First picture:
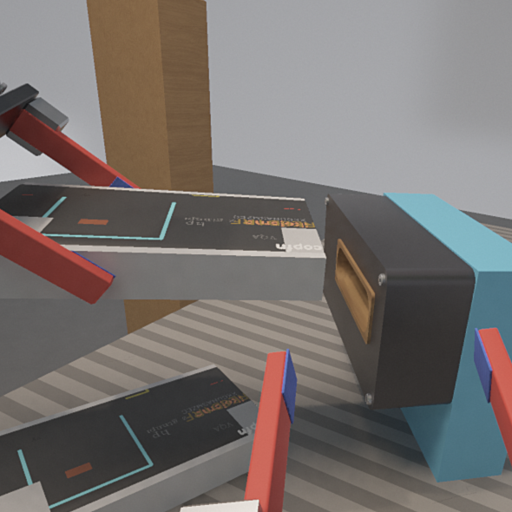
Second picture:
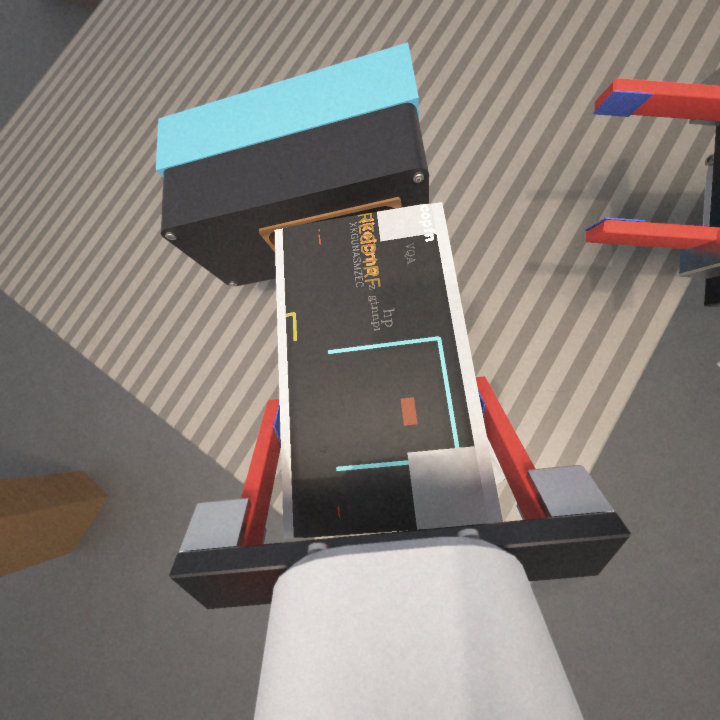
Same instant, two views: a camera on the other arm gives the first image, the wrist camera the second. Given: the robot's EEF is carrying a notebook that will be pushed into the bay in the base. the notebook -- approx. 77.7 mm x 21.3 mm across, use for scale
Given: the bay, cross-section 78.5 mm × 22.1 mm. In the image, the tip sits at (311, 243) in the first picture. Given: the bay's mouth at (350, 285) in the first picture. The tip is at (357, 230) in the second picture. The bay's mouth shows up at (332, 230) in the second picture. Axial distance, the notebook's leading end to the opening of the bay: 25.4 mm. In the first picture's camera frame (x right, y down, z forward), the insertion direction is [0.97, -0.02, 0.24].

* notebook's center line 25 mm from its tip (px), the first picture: (257, 241)
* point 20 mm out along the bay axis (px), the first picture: (314, 286)
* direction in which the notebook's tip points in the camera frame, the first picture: [0.97, 0.01, 0.25]
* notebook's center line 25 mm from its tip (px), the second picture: (362, 276)
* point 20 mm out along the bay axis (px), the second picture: (335, 259)
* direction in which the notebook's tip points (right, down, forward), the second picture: [-0.09, -0.96, 0.26]
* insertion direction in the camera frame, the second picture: [-0.11, -0.97, 0.24]
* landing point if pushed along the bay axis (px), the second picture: (352, 185)
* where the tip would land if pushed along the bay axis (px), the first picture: (363, 243)
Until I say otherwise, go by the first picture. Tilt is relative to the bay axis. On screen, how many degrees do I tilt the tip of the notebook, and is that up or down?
2°, up
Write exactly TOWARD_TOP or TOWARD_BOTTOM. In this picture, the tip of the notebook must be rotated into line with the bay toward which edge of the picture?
TOWARD_TOP
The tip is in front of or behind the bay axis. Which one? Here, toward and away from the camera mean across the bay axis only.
in front
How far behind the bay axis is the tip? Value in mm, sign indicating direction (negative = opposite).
-28.4
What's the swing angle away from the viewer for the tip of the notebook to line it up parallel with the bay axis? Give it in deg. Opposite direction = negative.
0
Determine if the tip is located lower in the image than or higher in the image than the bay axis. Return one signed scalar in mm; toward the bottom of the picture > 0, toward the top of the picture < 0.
-21.7
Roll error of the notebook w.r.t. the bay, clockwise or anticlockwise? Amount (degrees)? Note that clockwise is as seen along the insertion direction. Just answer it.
4 deg clockwise
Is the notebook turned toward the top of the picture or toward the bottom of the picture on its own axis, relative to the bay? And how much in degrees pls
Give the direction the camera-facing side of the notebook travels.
4 deg down
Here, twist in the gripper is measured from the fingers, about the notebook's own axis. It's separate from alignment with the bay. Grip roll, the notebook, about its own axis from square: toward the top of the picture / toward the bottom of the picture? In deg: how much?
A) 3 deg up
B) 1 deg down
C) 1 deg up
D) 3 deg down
A
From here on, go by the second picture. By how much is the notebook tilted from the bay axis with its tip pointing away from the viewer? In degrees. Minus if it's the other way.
1
